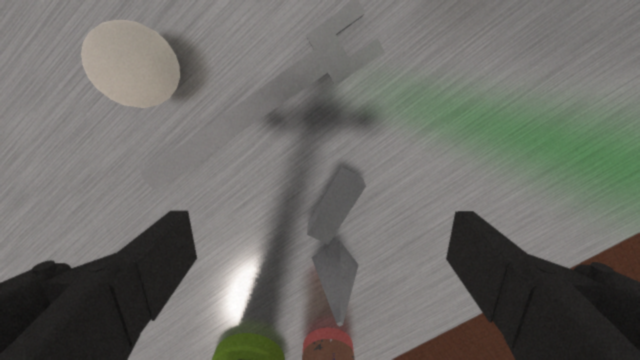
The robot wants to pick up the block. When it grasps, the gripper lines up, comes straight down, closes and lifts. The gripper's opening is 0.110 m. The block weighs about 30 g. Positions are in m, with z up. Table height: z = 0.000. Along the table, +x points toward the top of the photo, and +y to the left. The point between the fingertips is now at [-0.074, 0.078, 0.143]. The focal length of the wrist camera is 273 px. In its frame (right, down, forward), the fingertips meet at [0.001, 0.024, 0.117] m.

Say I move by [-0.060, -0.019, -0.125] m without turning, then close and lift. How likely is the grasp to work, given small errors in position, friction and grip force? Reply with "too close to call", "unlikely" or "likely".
likely
